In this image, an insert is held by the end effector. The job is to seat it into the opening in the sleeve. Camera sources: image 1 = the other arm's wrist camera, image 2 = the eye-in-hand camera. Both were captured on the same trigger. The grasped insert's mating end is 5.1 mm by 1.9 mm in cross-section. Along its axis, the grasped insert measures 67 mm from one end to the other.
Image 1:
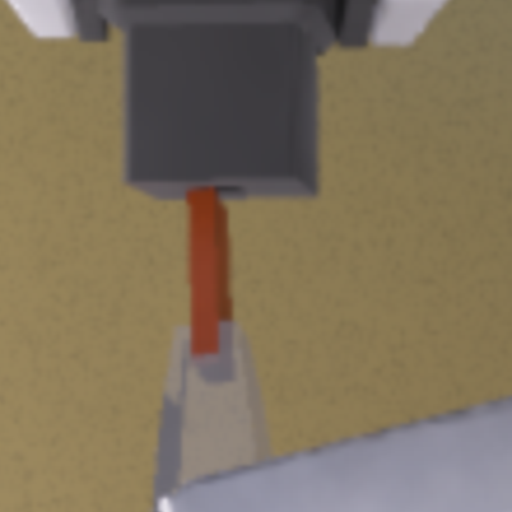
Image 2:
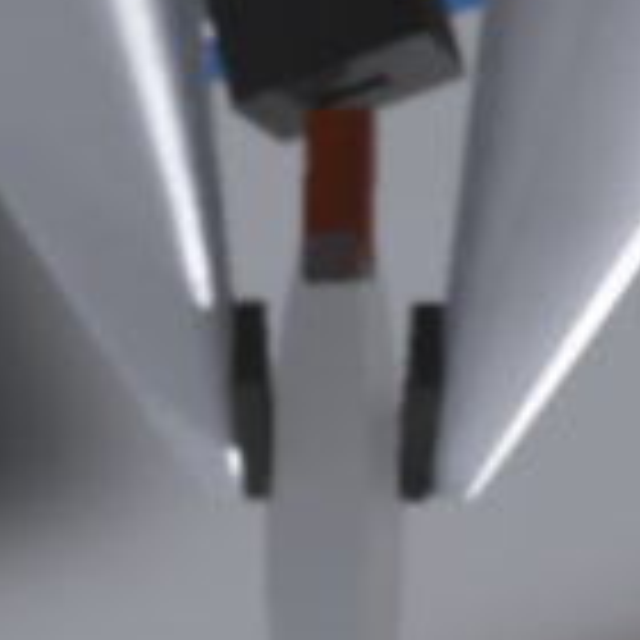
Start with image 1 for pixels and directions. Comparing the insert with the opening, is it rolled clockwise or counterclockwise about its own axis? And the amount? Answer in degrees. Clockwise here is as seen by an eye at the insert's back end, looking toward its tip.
counterclockwise, 4 degrees
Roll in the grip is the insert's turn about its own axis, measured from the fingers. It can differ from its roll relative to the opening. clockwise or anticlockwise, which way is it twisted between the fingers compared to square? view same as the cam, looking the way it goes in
anticlockwise
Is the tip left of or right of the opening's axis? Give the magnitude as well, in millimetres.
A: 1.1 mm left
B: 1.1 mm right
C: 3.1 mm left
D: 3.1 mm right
A
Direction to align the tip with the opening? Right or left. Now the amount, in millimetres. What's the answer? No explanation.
right, 1.1 mm
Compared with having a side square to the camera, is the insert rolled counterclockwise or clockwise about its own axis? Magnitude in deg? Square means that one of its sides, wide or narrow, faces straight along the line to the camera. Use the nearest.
Can't tell exactly from this view: somewhere between 7 degrees clockwise and 24 degrees counterclockwise. A closer look or another angle would help.
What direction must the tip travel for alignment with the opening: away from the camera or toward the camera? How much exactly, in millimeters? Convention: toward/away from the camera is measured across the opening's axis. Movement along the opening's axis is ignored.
away, 1.3 mm
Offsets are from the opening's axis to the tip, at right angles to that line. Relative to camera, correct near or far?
Far
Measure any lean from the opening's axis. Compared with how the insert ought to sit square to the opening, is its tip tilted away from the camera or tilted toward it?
Away from the camera
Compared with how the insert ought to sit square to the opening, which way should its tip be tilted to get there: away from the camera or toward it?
Toward it
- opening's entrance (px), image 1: (224, 190)
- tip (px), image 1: (207, 199)
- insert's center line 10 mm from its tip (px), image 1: (212, 336)
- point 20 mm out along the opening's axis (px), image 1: (224, 473)
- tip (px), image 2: (340, 111)
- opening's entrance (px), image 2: (351, 91)
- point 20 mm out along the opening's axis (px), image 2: (420, 350)
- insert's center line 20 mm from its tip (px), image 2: (337, 377)
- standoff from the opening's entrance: 0.8 mm
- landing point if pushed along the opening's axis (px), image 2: (337, 101)
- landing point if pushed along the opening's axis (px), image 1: (207, 188)
